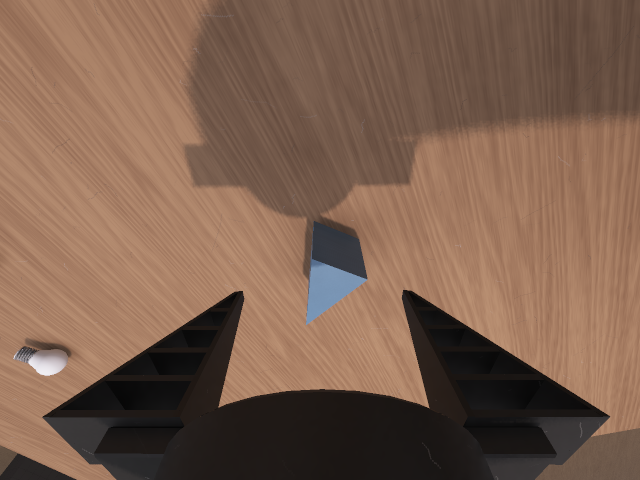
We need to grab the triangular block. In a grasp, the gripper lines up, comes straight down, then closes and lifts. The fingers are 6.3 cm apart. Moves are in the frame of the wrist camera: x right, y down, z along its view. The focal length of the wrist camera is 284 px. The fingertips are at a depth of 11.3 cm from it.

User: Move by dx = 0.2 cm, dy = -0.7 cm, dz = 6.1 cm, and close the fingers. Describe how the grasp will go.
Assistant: It's held firmly, and lifts cleanly.

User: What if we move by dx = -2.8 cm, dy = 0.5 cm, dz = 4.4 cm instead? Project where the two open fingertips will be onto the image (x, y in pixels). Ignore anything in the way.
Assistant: (214, 288) and (328, 287)

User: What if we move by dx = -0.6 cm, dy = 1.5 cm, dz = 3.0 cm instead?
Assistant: (246, 314) and (372, 313)

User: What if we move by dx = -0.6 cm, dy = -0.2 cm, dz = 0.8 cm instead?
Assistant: (233, 287) and (381, 286)

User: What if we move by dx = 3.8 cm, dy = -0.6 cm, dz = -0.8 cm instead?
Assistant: (341, 283) and (513, 282)

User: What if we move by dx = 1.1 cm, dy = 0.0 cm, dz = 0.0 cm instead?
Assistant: (270, 293) and (429, 292)

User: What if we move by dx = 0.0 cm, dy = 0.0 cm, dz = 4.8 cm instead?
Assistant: (266, 278) and (377, 278)

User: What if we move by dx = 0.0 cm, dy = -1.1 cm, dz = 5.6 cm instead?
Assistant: (269, 258) and (374, 257)
